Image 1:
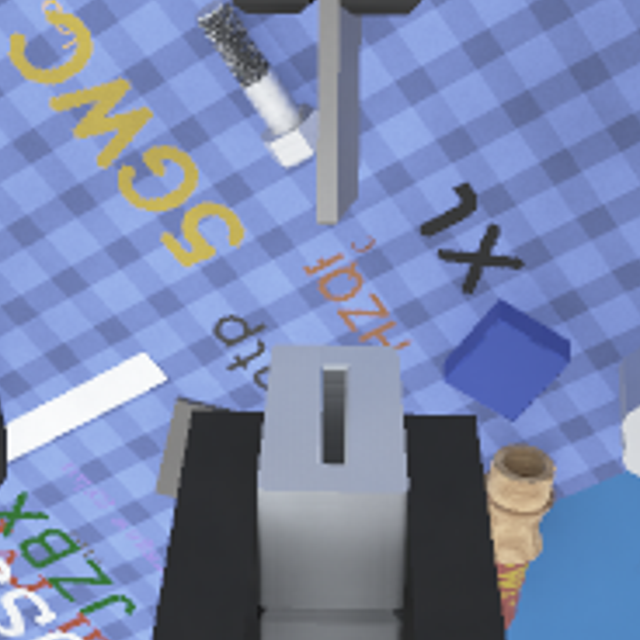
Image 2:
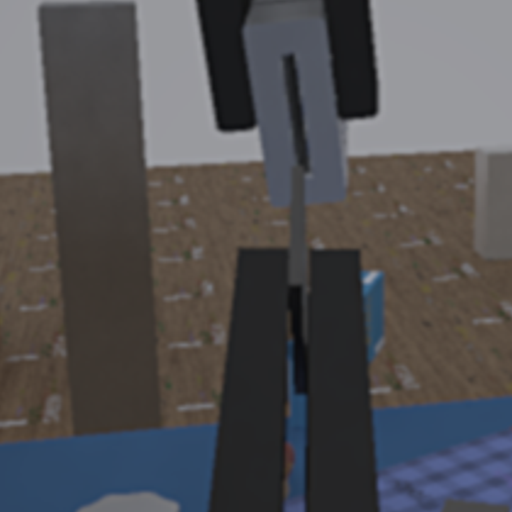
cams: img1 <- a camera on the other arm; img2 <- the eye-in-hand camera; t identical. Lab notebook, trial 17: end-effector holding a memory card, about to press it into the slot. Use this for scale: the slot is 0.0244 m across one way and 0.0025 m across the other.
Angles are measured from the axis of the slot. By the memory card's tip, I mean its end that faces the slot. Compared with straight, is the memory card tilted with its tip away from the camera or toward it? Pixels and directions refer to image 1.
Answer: It's tilted with its tip toward the camera.
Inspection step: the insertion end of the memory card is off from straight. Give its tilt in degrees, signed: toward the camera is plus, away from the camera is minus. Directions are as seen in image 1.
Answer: 11.2°
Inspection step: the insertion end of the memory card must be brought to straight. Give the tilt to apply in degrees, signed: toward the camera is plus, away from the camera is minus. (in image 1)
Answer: -11.2°
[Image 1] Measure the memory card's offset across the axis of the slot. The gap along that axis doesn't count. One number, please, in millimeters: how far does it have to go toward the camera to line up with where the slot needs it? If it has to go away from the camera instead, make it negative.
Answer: +12.6 mm
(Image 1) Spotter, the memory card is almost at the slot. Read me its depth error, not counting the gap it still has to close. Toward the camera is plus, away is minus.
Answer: -12.6 mm
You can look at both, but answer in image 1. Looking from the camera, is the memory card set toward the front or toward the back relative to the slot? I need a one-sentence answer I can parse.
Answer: It is set toward the back.
